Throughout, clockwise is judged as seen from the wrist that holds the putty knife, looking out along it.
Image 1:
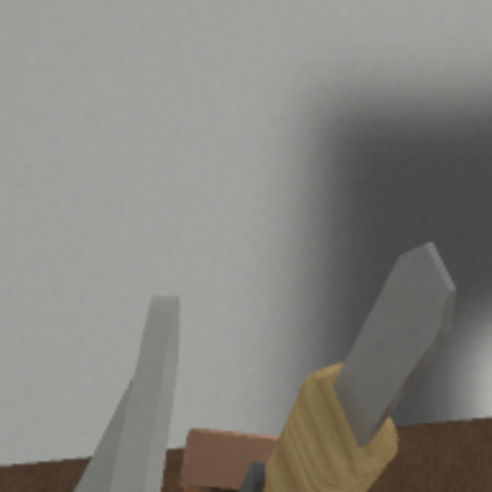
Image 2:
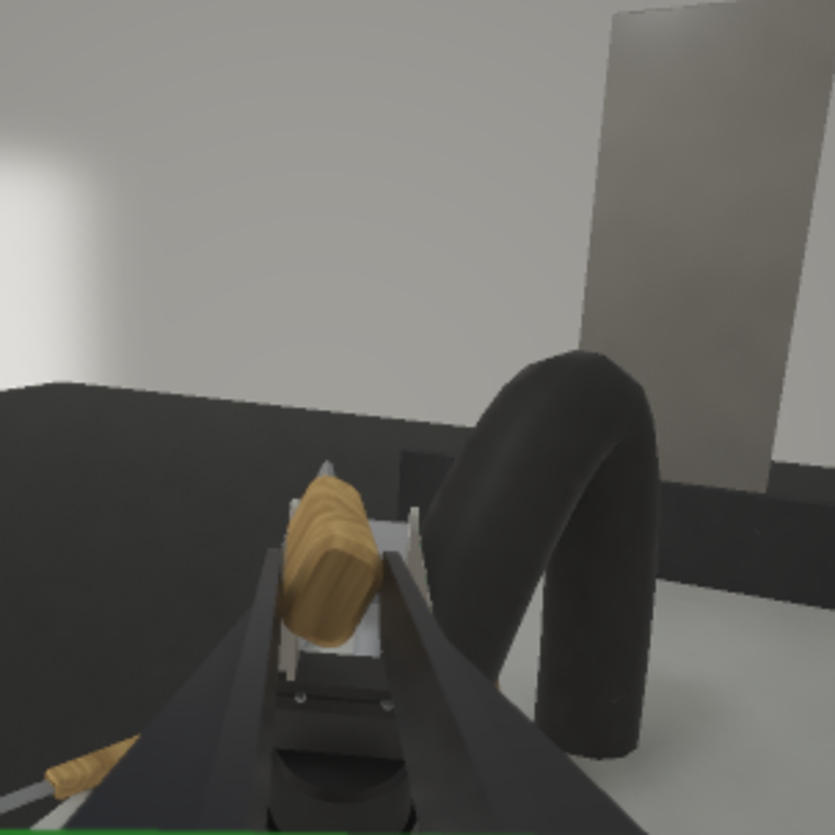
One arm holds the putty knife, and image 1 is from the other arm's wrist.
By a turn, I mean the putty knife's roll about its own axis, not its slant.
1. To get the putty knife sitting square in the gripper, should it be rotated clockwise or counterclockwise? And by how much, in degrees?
counterclockwise, 26°

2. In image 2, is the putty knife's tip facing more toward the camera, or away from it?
away
